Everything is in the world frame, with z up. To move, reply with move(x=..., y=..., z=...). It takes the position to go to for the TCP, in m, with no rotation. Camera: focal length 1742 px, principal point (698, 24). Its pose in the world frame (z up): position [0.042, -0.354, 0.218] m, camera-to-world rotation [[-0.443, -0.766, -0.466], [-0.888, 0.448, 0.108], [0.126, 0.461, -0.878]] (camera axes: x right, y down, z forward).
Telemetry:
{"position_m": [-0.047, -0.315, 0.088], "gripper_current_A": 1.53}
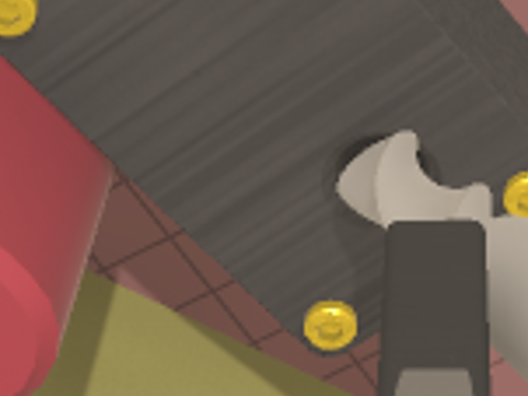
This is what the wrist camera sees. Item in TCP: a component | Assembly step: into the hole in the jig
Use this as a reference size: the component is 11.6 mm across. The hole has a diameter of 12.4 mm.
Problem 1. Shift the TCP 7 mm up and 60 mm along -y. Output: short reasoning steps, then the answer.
Now at [-0.047, -0.315, 0.088]
Move by [0.000, -0.060, 0.007]
x: -0.047 + 0.000 = -0.047
y: -0.315 - 0.060 = -0.375
z: 0.088 + 0.007 = 0.095
Answer: move(x=-0.047, y=-0.375, z=0.095)
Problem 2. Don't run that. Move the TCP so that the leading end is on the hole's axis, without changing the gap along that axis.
move(x=-0.052, y=-0.312, z=0.088)
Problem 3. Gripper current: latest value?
1.53 A
